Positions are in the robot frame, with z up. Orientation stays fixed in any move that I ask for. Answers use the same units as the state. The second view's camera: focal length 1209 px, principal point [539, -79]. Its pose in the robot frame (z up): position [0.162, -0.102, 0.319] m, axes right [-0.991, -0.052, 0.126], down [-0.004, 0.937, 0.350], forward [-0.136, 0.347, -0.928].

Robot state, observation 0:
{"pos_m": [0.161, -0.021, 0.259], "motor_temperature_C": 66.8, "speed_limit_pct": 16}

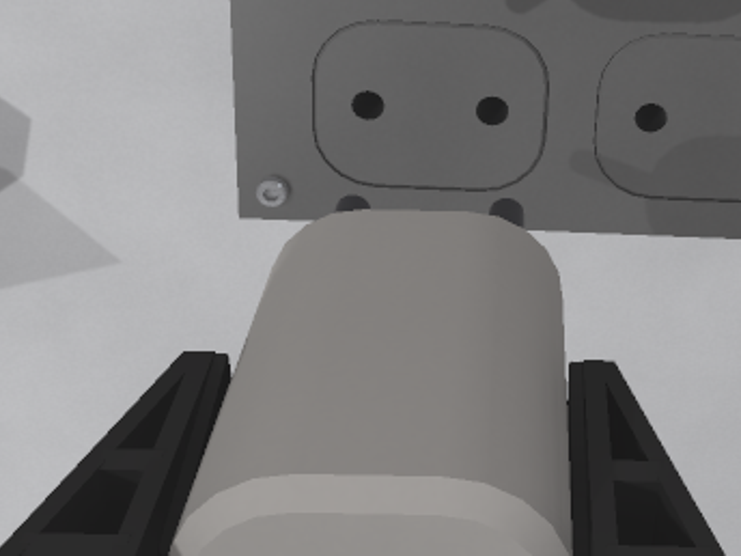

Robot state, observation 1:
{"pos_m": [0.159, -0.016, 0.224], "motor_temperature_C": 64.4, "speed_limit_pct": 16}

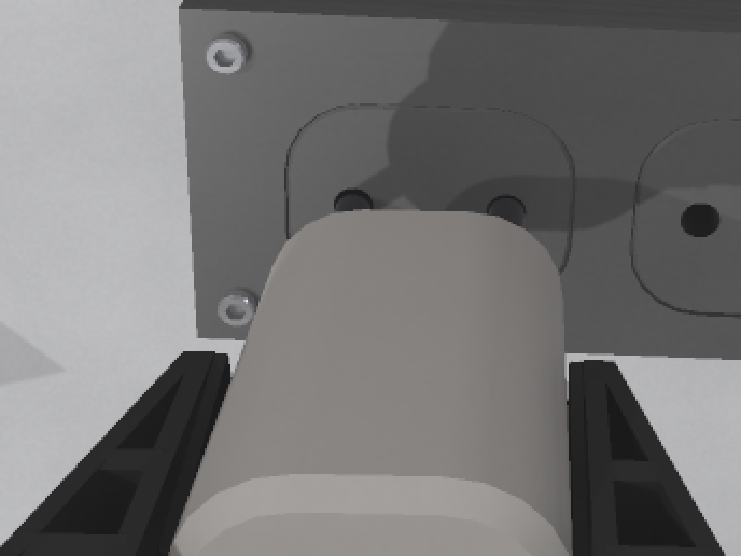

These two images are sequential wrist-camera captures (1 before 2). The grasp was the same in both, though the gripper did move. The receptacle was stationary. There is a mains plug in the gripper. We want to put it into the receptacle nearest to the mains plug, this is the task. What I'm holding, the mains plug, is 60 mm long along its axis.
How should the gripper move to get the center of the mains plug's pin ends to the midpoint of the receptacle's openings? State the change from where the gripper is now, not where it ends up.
[0.000, 0.000, 0.000]
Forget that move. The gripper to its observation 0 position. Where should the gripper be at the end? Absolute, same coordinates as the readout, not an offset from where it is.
[0.161, -0.021, 0.259]
